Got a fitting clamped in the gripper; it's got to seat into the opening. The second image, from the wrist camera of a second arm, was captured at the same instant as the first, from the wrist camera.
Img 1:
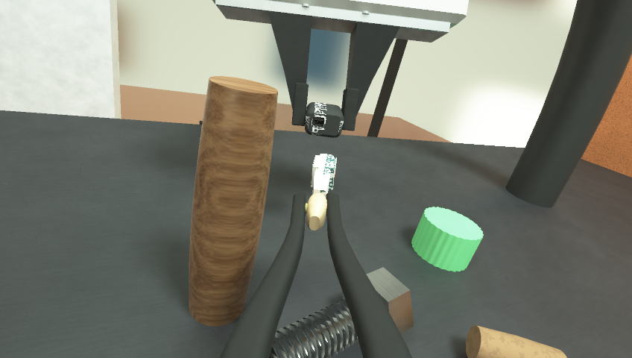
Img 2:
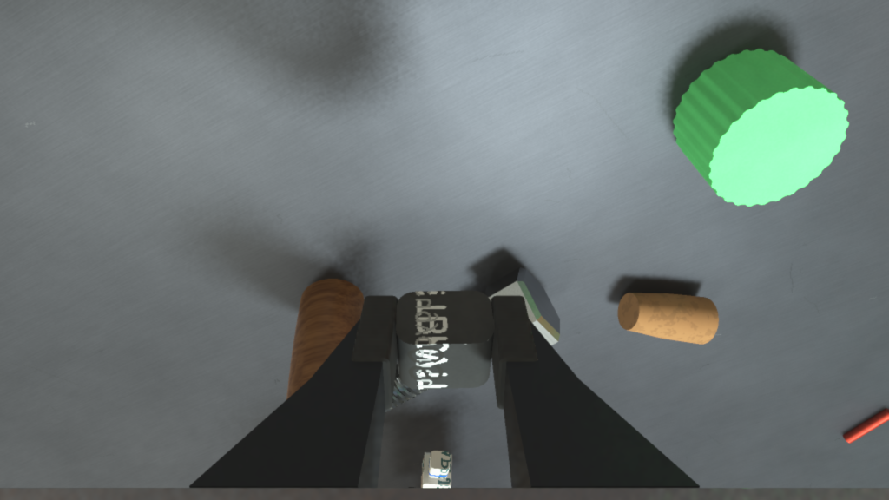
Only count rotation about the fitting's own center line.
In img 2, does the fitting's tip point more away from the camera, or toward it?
Toward
